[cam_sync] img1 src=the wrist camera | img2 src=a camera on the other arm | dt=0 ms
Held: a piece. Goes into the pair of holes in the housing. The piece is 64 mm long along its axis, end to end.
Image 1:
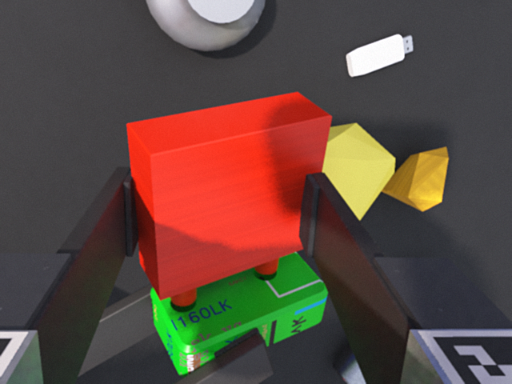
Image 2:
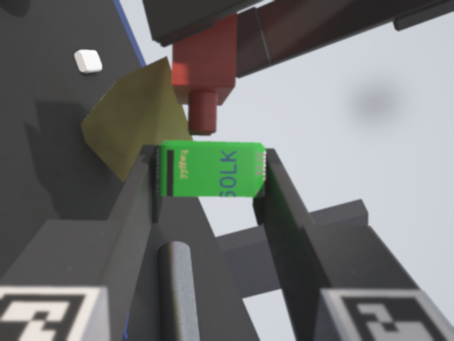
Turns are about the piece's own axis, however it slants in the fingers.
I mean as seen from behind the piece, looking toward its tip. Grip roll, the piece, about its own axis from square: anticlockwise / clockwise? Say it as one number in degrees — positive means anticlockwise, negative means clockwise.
+26.7
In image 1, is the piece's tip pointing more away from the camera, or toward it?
away
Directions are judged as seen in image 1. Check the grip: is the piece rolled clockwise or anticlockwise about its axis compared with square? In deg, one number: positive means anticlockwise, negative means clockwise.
+26.7
